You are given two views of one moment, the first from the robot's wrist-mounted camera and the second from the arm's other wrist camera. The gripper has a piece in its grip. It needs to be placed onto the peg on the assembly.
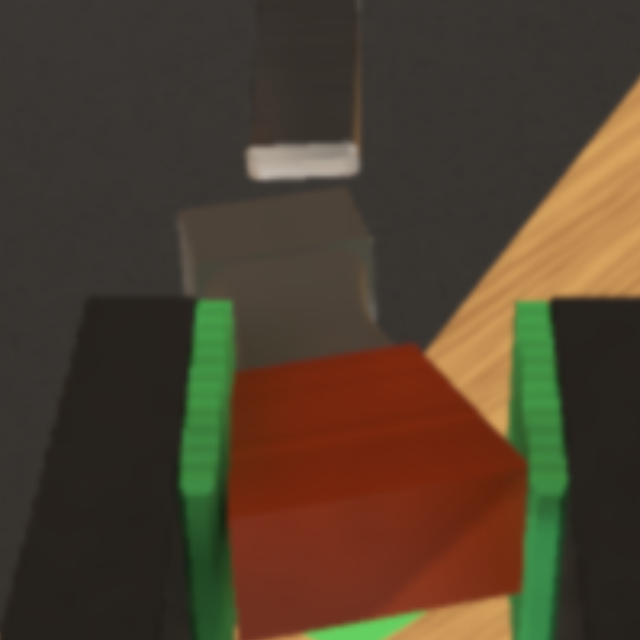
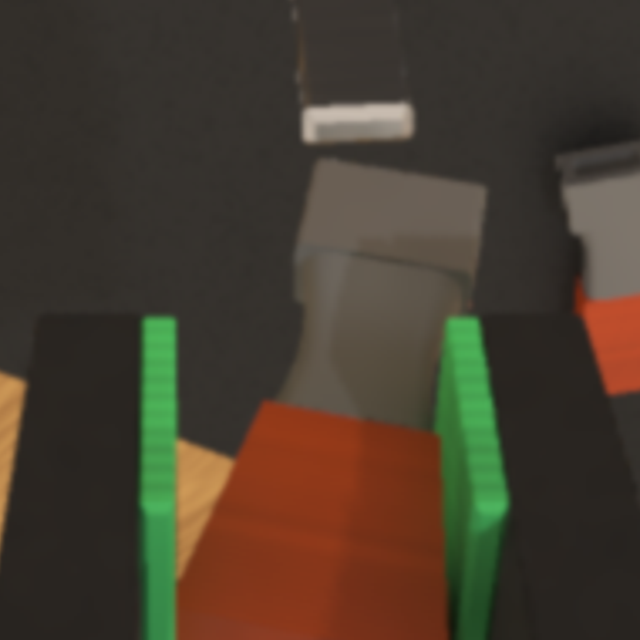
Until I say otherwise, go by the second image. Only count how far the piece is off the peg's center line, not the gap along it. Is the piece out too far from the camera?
Yes

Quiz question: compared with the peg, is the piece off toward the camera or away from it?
Away from it
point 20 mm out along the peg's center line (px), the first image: (296, 339)
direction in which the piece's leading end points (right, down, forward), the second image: [0.23, -0.70, 0.68]

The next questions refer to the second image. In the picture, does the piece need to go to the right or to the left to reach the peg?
It needs to go to the left.
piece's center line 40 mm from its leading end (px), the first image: (376, 534)
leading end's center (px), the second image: (398, 200)
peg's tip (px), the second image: (358, 129)
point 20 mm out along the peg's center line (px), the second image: (375, 275)
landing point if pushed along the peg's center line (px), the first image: (270, 164)
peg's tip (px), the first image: (302, 168)
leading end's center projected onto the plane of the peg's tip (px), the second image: (389, 135)

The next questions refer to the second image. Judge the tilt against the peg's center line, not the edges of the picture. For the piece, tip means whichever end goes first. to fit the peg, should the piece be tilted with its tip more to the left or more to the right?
left

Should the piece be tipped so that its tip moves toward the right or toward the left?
Its tip should move toward the left.
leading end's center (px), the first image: (266, 241)
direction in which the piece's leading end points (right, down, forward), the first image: [-0.23, -0.41, 0.88]

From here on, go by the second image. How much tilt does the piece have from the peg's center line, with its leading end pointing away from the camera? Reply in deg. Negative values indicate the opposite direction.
-14

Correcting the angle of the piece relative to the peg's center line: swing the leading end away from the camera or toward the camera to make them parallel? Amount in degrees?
away, 14 deg
